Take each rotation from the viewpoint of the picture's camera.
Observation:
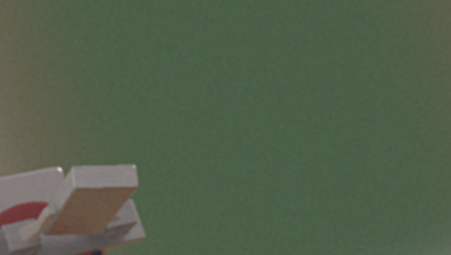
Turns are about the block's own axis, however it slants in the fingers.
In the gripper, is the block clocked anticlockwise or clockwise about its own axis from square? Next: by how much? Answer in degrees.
12° clockwise
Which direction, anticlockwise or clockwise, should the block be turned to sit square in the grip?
Anticlockwise
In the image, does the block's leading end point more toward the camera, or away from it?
Toward
